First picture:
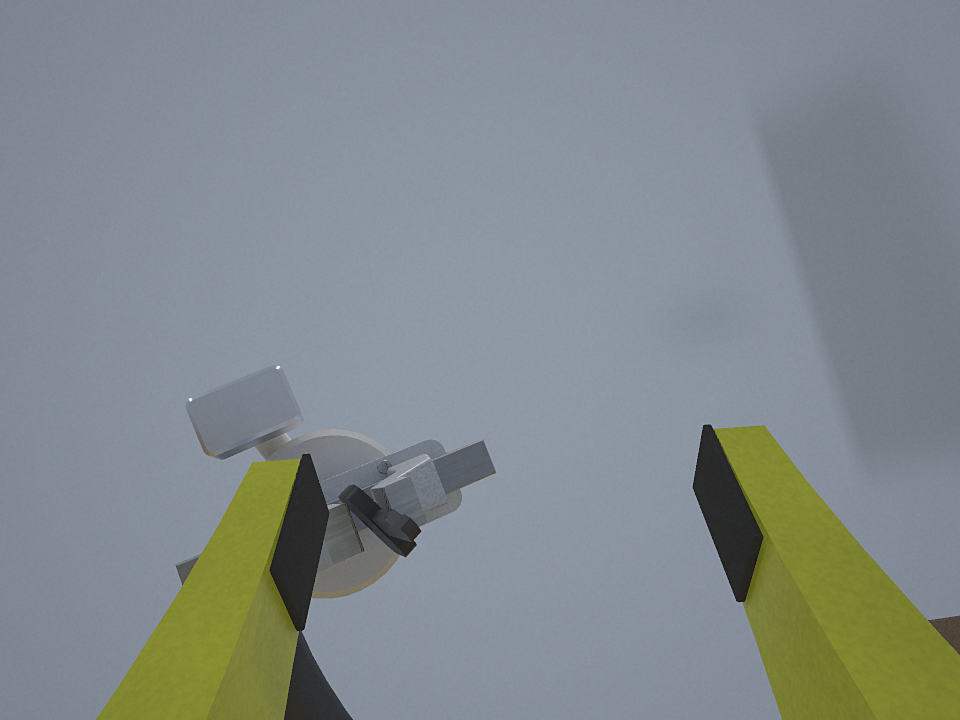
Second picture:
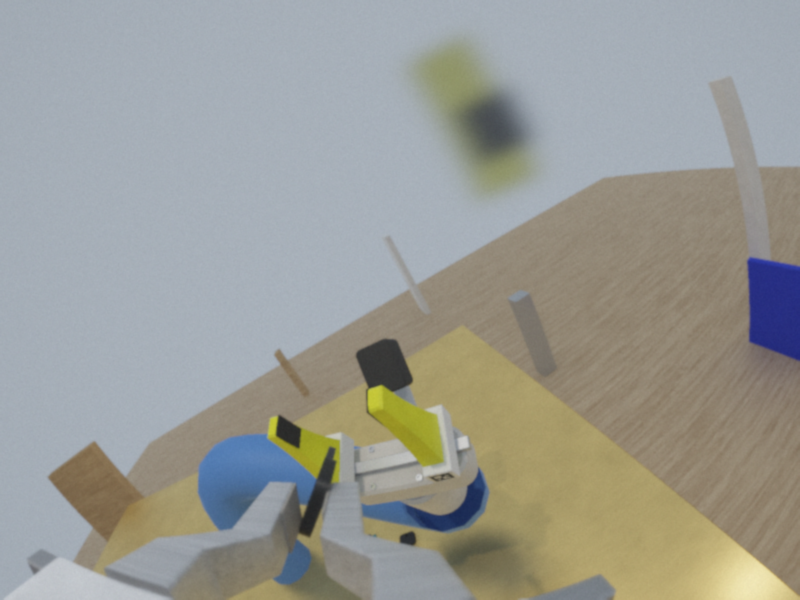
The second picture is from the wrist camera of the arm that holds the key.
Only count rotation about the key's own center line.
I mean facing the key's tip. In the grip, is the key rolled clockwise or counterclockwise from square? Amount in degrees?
24.7° counterclockwise
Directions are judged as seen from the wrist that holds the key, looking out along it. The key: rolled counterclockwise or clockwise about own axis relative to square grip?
clockwise
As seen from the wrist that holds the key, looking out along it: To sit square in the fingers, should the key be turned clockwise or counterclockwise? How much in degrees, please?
24.7° counterclockwise
